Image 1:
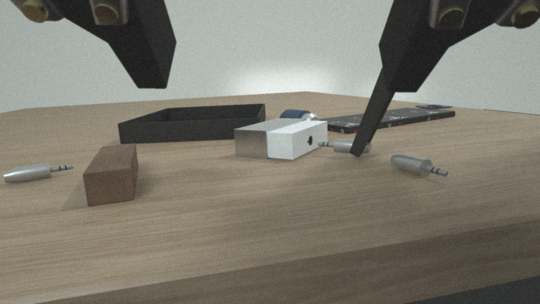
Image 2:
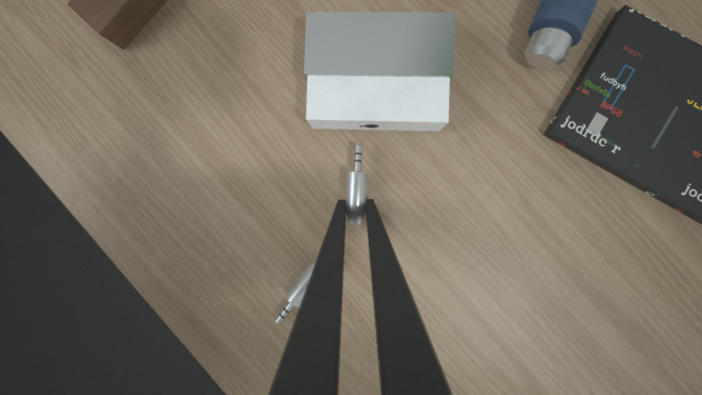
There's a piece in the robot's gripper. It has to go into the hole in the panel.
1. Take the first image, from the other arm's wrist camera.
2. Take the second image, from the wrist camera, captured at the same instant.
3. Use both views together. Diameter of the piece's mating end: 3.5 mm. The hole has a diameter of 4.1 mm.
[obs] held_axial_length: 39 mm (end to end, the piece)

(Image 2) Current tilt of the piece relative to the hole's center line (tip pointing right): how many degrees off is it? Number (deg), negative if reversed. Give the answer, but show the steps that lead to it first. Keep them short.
Tip at (359,144)
30 mm back along its center line: (355,205)
If it were straight, that would be at (357,205)
The difference has a component of 1.3 px left
At about 2.03 px/mm, that's 1.3 / 2.03 = 0.6 mm
Its rear end leans asin(0.6 / 30) = 1° that way, so its tip points right
Answer: 1
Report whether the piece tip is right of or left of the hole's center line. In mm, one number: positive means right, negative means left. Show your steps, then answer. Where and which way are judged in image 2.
Tip at (359,144), hole at (371,126)
Gap along the axis ≈ 9.1 mm
Pushed straight in, it lands at (359,126)
Its miss has a component of 11.8 px left
Scale that way ≈ 2.03 px/mm
Offset = 11.8 / 2.03 = 5.8 mm
Answer: -5.8
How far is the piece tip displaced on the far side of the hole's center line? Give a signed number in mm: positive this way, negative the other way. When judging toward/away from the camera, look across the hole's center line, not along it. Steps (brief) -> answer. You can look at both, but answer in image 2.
Image 2: tip at (359,144), hole at (371,126)
Image 1: tip at (318,143), hole at (310,140)
Let g be the gap along the axis, d the offset away from image 2's camera, and s the offset to the right in image 2
s ≈ -5.8 mm
In image 2 it looks 9.0 mm out along the axis: 0.97 g + 0.23 d = 9.0
In image 1 it looks 2.1 mm across the axis (down is positive): 0.98 d - 0.19 s = 2.1
Solving: g = 9.0 mm, d = 1.0 mm
Answer: 1.0
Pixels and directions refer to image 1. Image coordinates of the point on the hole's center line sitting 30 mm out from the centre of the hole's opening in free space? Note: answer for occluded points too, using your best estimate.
(347,142)
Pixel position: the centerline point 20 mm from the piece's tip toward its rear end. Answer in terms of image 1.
(343,145)
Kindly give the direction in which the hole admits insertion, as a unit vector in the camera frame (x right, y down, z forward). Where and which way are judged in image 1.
[-0.86, -0.07, 0.51]
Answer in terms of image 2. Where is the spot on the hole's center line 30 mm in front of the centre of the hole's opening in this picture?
(369,187)
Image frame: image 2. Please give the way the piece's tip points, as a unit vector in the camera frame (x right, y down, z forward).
[0.05, -1.00, 0.00]
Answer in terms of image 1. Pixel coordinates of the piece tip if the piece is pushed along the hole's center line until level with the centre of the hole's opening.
(307,143)
